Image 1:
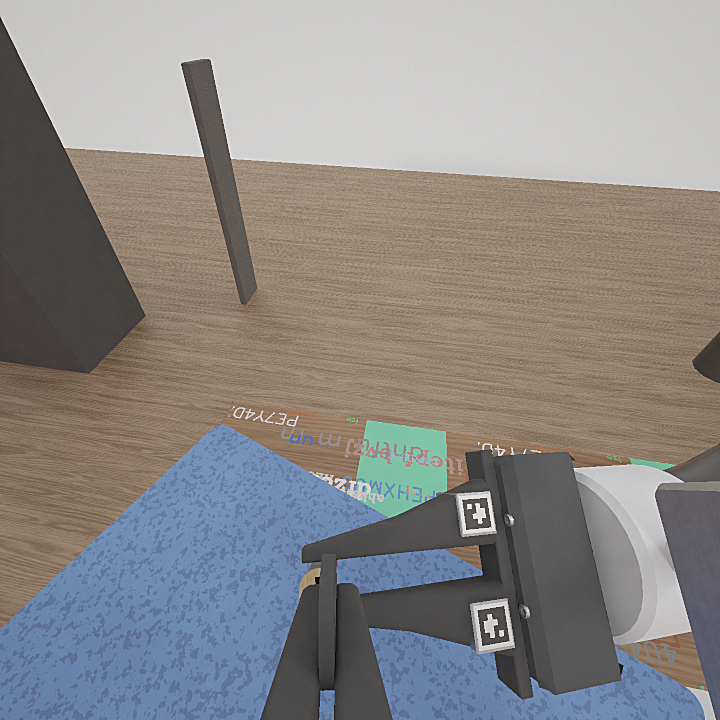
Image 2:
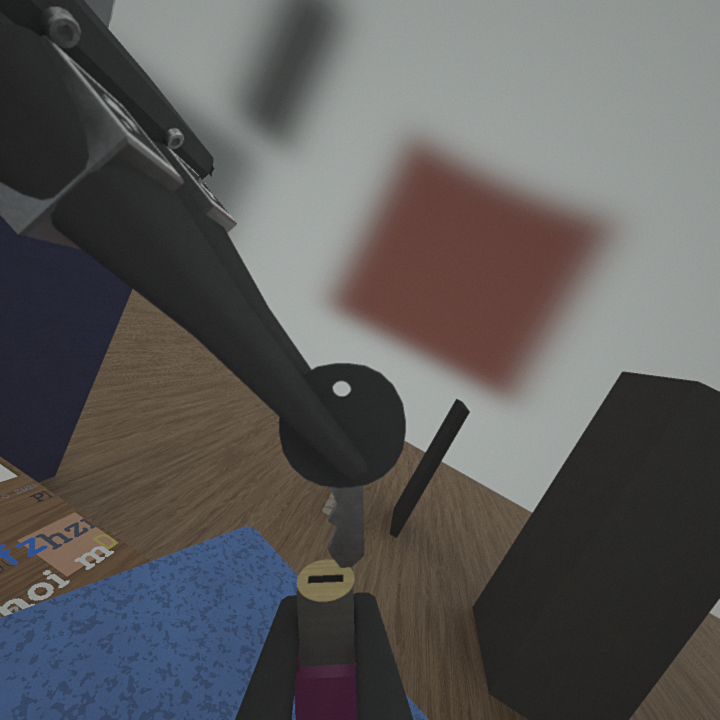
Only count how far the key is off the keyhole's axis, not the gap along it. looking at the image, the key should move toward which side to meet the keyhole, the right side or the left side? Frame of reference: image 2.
the left side

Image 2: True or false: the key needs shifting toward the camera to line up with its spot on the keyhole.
False

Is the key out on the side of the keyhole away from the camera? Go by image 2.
No

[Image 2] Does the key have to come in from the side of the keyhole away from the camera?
No
